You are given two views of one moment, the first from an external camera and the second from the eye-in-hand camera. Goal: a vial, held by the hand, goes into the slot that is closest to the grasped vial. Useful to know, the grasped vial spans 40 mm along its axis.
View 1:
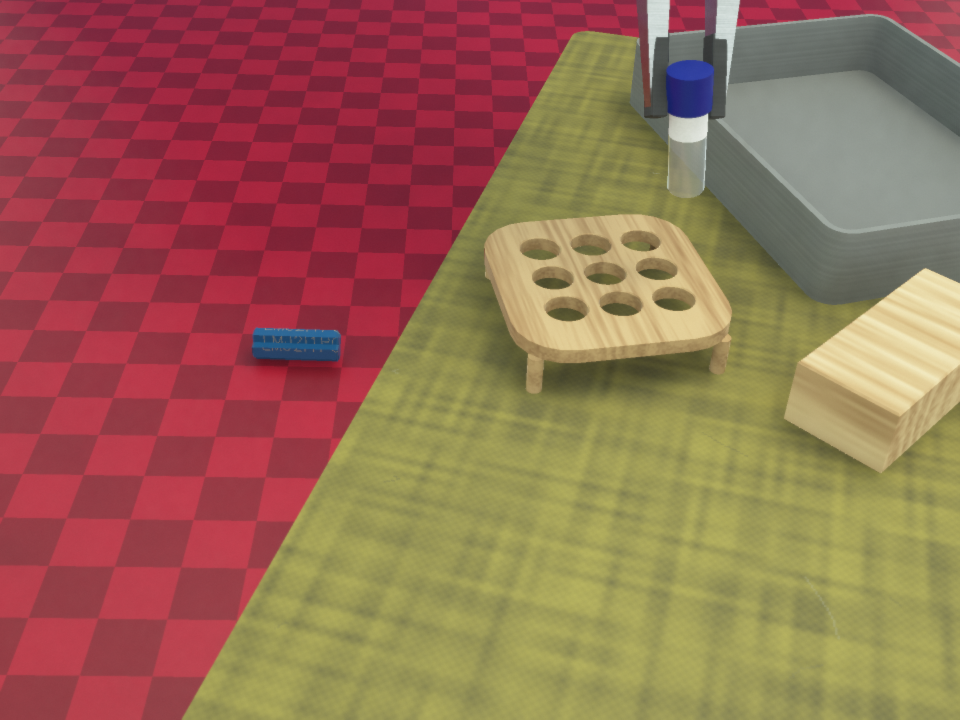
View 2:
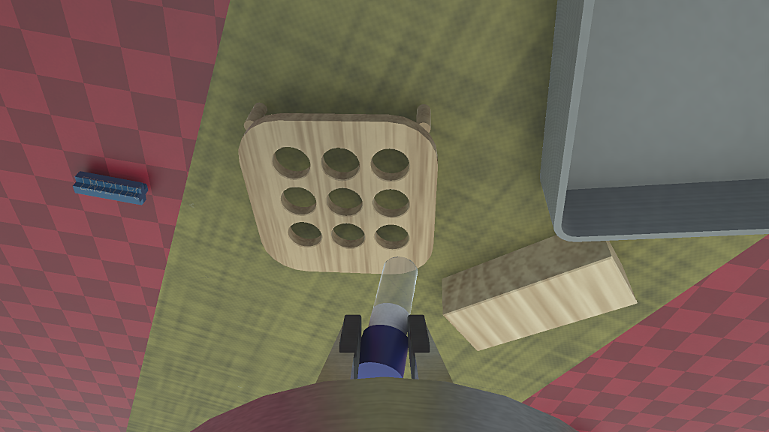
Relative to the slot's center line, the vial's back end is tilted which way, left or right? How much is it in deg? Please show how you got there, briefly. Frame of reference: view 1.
Tip at (685, 189)
30 mm back along its center line: (688, 102)
If it were straight, that would be at (699, 101)
The difference has a component of 10.3 px left
At about 3.37 px/mm, that's 10.3 / 3.37 = 3.1 mm
Its back end leans asin(3.1 / 30) = 6° that way, so its tip points right
Answer: left, 6°
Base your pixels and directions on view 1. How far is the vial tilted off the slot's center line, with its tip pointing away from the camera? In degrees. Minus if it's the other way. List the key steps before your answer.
If it were straight, the vial would be seen about 62° from end-on
It's seen about 59° from end-on
Its back end leans 62 - 59 = 3° closer to the camera, so its tip points farther from the camera
Answer: 3
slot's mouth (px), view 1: (656, 267)
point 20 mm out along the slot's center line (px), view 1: (664, 215)
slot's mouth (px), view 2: (390, 204)
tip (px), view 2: (400, 267)
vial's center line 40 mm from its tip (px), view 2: (378, 375)
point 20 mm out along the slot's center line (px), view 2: (387, 241)
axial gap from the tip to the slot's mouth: 30.3 mm
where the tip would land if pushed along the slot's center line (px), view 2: (404, 208)
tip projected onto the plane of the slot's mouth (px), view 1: (673, 269)
